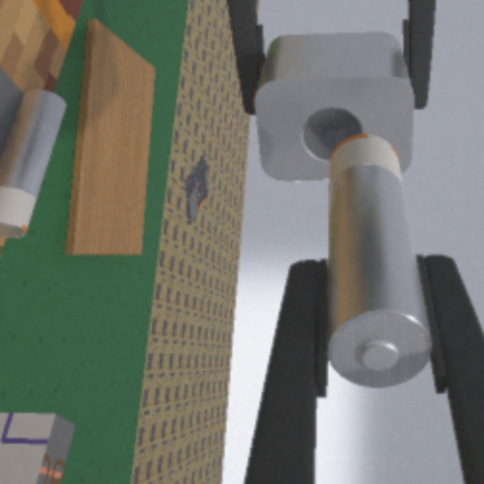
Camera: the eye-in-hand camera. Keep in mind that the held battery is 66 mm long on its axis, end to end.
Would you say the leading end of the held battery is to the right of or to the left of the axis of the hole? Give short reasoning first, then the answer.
Tip at (363, 164), hole at (332, 135)
Gap along the axis ≈ 29.9 mm
Pushed straight in, it lands at (359, 114)
Its miss has a component of 27.6 px right
Scale that way ≈ 3.24 px/mm
Offset = 27.6 / 3.24 = 8.5 mm
=> Right
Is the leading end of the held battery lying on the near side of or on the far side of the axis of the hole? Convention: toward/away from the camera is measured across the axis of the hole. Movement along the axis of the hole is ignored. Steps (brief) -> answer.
Tip at (363, 164), hole at (332, 135)
Gap along the axis ≈ 29.9 mm
Pushed straight in, it lands at (359, 114)
Its miss has a component of 20.2 px to the near side
Scale that way ≈ 2.89 px/mm
Offset = 20.2 / 2.89 = 7.0 mm
=> Near side
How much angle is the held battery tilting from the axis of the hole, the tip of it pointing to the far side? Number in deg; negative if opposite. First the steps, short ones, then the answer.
If it were straight, the held battery would be seen about 31° from end-on
It's seen about 30° from end-on
Its back end leans 31 - 30 = 1° to the near side, so its tip points to the far side
=> +1
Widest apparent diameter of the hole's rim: 60 px
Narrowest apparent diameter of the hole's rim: 53 px
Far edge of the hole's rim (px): (334, 161)
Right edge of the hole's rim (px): (362, 134)
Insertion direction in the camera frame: [-0.02, -0.46, 0.89]
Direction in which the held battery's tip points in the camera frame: [-0.02, -0.45, 0.89]
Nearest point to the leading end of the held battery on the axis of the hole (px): (332, 188)
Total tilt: 1°
